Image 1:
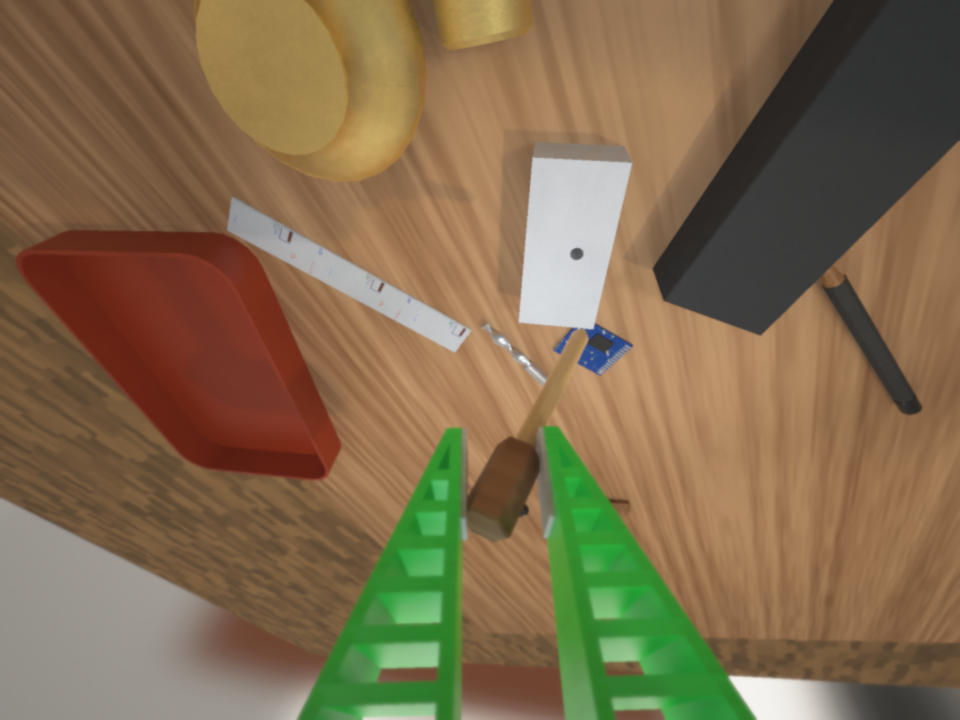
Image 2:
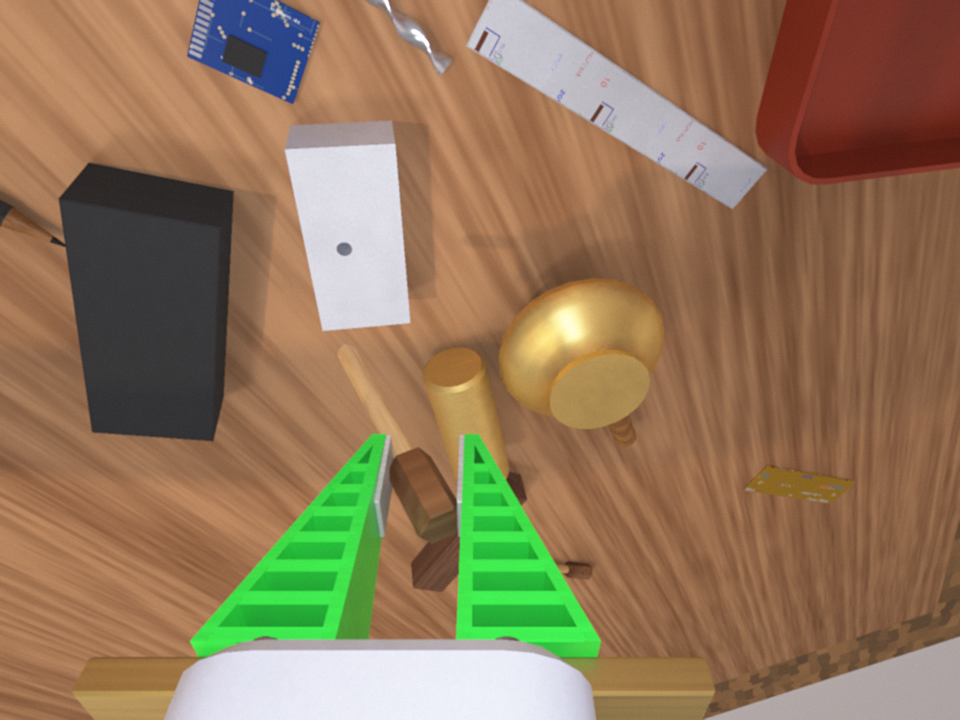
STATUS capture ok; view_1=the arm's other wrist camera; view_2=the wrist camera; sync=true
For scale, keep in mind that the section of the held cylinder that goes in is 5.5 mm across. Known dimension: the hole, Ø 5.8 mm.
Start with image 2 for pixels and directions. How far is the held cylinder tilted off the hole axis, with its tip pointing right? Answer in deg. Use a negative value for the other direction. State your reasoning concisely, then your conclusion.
Tip at x=343, y=346
50 mm back along its center line: x=406, y=460
If it were straight, that would be at x=340, y=478
The difference has a component of 64.9 px right
At about 4.17 px/mm, that's 64.9 / 4.17 = 15.6 mm
Its back end leans asin(15.6 / 50) = 18° that way, so its tip points left
Answer: -18
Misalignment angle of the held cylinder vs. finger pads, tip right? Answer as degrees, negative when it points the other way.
-28
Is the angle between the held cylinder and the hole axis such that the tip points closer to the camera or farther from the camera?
Farther
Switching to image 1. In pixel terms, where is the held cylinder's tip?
x=582, y=331
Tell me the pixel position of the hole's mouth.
x=576, y=254
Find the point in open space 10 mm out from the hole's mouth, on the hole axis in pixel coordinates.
x=577, y=265
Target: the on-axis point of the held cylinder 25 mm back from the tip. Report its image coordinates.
x=557, y=381
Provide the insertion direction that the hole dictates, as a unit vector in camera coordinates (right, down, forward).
[0.14, -0.65, 0.75]
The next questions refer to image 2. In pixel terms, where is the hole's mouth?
x=344, y=249
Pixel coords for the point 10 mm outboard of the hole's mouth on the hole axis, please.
x=344, y=263
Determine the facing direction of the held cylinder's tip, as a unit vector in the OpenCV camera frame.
[-0.47, -0.57, 0.68]
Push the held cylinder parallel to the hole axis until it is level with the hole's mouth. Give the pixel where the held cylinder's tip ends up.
x=344, y=252
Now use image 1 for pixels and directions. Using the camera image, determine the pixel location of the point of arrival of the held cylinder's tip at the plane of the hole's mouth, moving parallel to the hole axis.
x=577, y=251
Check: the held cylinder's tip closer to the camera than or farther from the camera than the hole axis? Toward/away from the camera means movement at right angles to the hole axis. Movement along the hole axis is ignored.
Closer
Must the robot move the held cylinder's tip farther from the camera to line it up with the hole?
Yes
